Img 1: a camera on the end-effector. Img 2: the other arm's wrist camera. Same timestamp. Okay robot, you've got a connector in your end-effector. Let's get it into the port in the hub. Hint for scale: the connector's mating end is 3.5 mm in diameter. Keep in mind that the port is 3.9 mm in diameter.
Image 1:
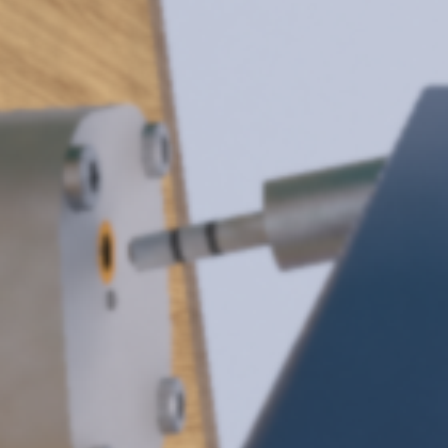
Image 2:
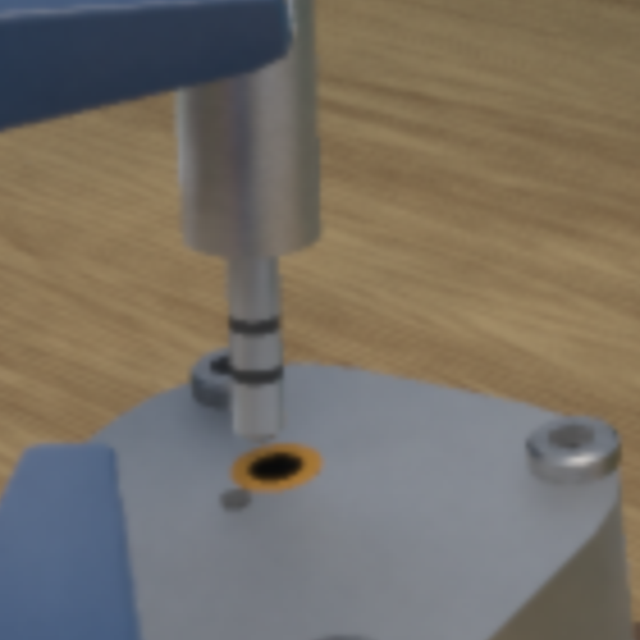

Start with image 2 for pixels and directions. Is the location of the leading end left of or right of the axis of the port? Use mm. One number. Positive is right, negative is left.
-1
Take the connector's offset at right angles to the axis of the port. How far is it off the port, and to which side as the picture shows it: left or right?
1 mm to the left
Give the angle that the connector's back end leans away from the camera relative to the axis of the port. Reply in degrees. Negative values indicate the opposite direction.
6
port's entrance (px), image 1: (106, 252)
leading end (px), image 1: (131, 255)
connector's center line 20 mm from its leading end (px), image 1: (335, 213)
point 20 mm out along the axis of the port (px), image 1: (312, 241)
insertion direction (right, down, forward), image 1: [-1.00, 0.05, 0.01]
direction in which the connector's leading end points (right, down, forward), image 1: [-0.98, 0.20, 0.00]
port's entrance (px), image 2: (276, 467)
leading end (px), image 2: (259, 433)
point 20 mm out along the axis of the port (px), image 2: (235, 199)
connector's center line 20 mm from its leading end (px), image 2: (248, 147)
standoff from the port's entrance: 3 mm
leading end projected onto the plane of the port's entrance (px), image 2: (264, 467)
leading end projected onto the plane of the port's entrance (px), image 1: (104, 256)
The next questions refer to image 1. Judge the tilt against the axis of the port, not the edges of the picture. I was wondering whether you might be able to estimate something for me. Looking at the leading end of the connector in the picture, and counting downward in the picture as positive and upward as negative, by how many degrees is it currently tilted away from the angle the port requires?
+9°
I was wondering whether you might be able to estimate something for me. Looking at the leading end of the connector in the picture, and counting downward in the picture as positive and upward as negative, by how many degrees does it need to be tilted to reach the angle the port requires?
-9°
